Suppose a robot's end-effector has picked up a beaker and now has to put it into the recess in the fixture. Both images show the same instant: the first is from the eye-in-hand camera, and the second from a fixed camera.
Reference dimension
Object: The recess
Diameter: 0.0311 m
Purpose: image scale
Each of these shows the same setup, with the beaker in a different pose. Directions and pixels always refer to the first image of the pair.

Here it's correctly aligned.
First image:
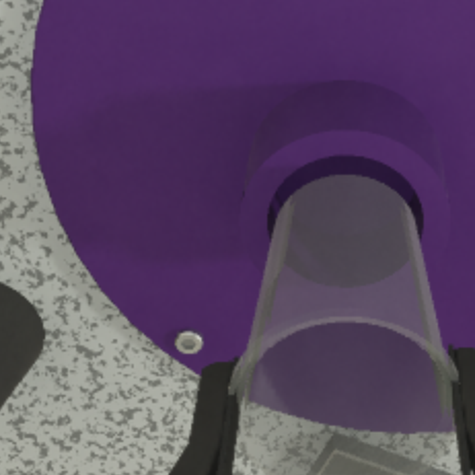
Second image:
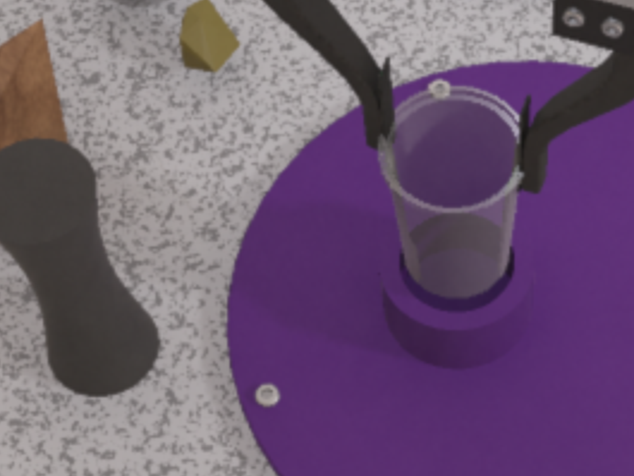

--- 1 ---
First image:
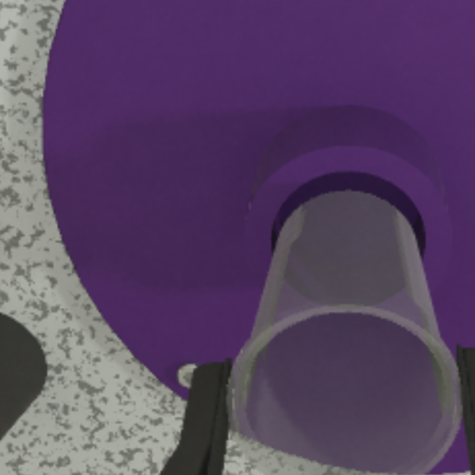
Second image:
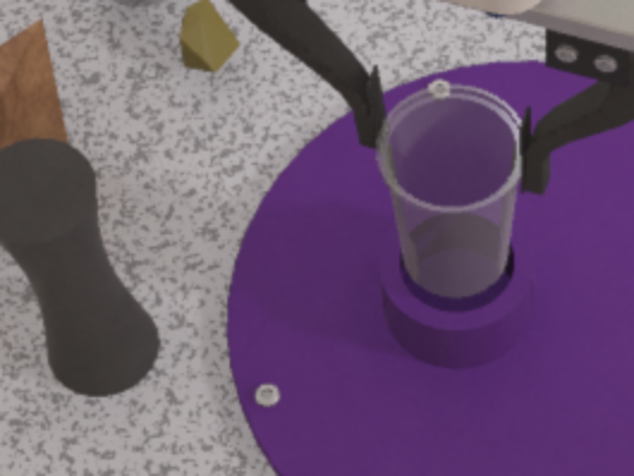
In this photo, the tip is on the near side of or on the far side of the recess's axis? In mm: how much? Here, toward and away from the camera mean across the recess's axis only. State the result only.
0 mm
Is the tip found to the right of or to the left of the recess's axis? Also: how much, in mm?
0 mm
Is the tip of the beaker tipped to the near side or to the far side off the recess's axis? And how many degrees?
0°
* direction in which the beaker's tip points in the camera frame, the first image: [-0.04, -0.39, 0.92]
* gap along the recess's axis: 5 mm

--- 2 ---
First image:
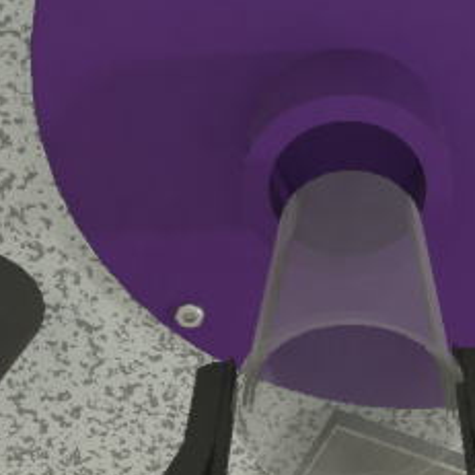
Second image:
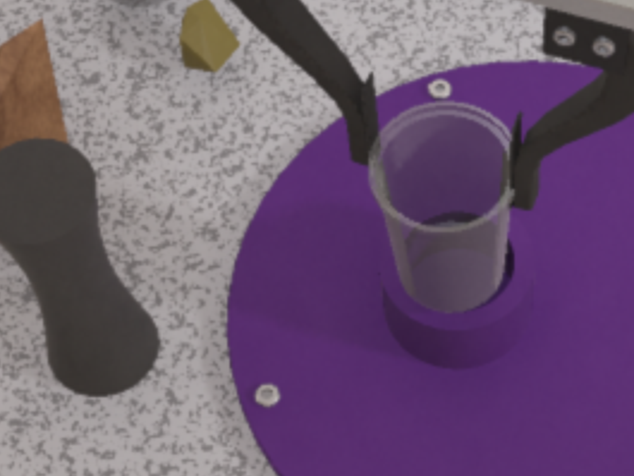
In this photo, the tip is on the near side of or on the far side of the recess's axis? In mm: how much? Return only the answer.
far side, 5 mm
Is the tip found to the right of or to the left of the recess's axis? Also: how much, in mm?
right, 1 mm
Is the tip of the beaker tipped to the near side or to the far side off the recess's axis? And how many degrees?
near side, 1°
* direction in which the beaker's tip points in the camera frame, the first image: [-0.03, -0.50, 0.86]
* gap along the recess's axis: 6 mm
